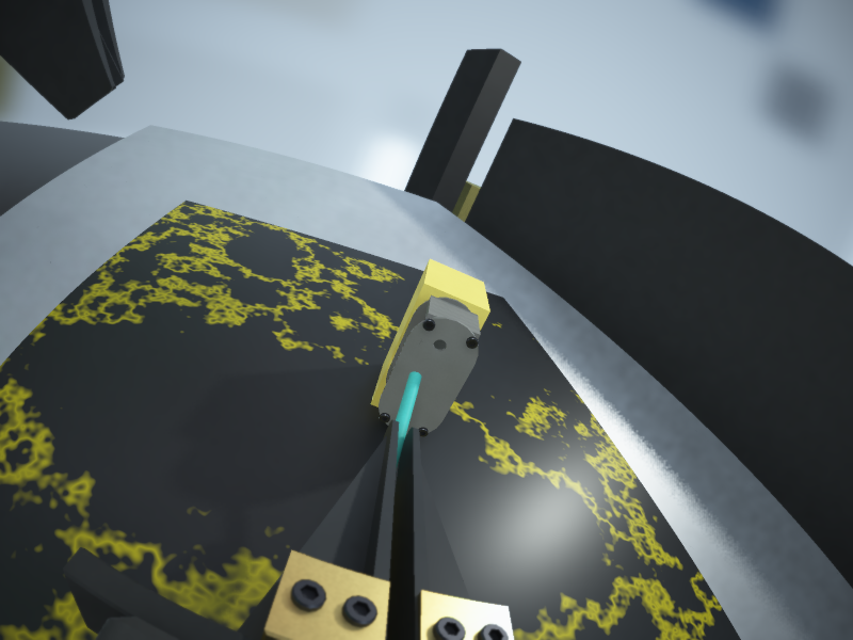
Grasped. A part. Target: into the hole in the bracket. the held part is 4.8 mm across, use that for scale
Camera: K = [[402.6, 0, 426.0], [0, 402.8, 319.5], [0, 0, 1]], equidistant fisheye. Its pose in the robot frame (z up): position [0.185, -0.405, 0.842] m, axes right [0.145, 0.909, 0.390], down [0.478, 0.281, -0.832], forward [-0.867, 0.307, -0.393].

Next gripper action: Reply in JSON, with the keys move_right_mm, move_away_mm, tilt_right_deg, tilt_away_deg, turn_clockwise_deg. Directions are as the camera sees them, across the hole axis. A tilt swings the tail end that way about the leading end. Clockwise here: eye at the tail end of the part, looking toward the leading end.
{"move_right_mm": 7.8, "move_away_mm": -7.8, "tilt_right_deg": 6, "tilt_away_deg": -17, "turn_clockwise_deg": 0}
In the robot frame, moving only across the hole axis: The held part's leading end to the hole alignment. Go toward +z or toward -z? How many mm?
+z, 10 mm
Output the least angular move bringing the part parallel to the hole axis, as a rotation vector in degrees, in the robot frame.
[-4, -17, 1]
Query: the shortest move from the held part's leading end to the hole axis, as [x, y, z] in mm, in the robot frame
[1.2, 5.1, 9.8]
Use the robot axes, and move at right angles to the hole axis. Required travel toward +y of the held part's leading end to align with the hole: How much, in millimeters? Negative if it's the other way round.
+5
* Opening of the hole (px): (439,345)
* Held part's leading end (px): (415,375)
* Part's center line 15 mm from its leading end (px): (406,406)
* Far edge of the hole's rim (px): (439,351)
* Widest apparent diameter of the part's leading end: 13 px
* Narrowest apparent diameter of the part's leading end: 8 px
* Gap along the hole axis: 12 mm
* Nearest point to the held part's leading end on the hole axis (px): (438,360)
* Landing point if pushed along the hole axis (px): (418,360)
